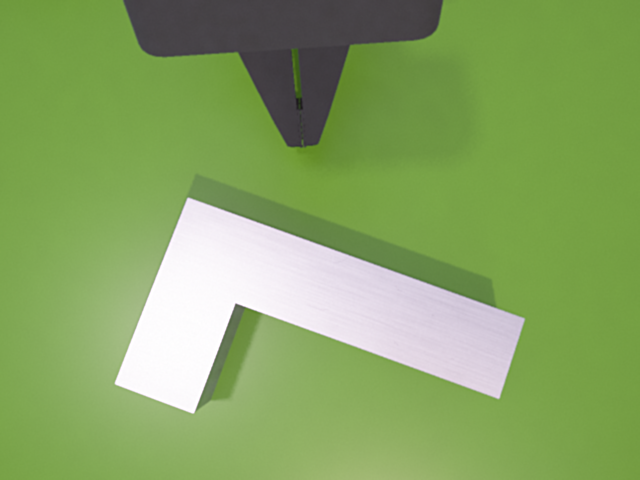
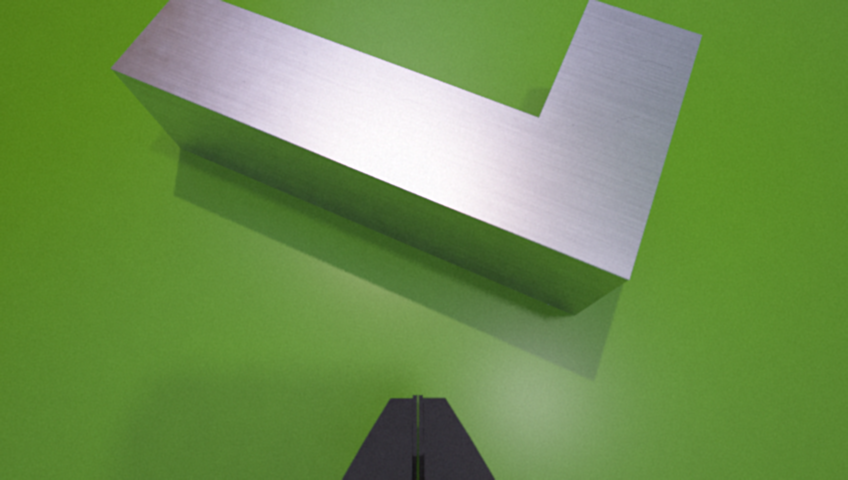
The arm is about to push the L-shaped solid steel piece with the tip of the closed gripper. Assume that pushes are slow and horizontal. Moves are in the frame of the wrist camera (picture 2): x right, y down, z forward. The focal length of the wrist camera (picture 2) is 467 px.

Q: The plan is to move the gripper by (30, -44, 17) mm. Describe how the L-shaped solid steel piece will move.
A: It slides, and turns counterclockwise by about 15° (seen from above).

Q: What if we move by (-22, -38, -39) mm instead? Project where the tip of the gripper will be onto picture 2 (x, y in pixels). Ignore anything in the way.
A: (253, 237)

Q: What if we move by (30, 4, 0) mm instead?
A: (554, 428)

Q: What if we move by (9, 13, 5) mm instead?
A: (458, 459)

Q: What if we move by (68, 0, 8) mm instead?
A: (706, 399)
